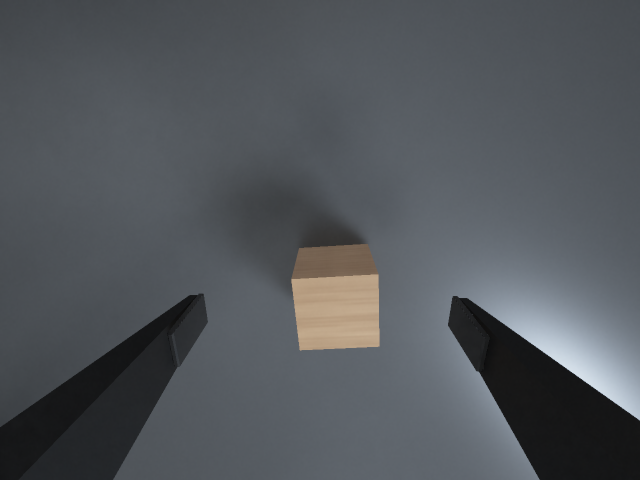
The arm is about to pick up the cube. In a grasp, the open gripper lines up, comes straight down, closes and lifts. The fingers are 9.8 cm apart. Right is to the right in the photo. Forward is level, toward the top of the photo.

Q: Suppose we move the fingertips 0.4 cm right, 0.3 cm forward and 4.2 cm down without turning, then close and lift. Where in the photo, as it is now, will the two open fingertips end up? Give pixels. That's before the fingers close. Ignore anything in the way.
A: (242, 260) and (427, 262)

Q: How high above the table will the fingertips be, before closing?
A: 1.5 cm

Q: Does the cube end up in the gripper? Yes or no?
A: Yes

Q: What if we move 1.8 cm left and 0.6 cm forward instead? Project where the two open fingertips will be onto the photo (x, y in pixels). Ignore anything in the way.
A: (159, 293) and (405, 295)

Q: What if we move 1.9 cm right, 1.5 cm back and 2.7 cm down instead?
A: (266, 304) and (461, 307)
